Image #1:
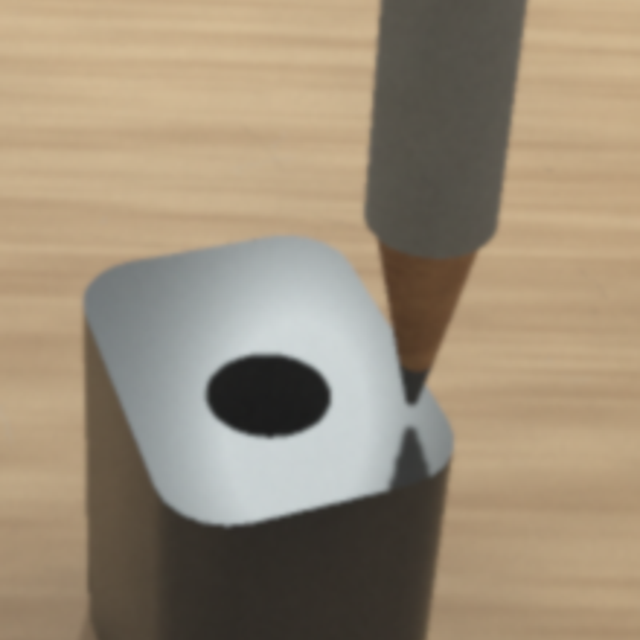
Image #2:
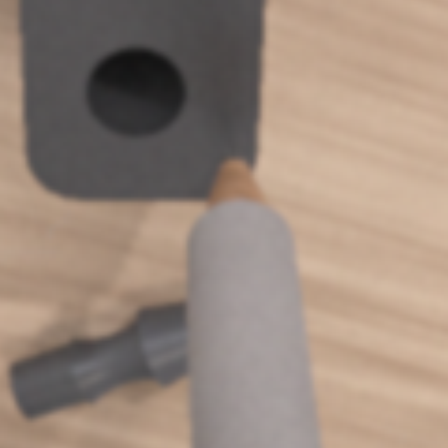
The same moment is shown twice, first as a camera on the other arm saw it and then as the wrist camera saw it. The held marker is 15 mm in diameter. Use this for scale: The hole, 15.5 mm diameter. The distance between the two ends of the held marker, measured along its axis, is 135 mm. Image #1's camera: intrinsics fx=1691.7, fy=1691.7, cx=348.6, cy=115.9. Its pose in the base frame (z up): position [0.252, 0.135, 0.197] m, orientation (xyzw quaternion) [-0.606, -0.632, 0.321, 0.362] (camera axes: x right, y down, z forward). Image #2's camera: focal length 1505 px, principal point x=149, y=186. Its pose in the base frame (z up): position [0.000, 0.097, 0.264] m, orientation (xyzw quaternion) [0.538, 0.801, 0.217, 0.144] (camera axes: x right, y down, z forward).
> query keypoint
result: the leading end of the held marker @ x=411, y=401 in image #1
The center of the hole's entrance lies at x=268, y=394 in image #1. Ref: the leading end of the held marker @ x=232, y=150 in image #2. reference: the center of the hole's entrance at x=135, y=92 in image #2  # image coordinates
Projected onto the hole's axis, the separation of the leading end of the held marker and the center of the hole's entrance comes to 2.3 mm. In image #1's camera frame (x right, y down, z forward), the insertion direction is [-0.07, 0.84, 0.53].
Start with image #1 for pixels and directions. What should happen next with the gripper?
Move the held marker 17.3 mm left and 1.6 mm away from the camera. Then guide it straight in.
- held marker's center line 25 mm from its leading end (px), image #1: x=428, y=234
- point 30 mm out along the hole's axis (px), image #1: x=280, y=192
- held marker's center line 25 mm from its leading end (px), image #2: x=239, y=237
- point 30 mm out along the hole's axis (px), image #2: x=134, y=192
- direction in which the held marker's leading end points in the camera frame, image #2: [0.01, -0.51, 0.86]
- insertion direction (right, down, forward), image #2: [0.00, -0.50, 0.86]
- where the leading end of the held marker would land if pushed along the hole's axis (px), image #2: x=232, y=143
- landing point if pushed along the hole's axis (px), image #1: x=409, y=416
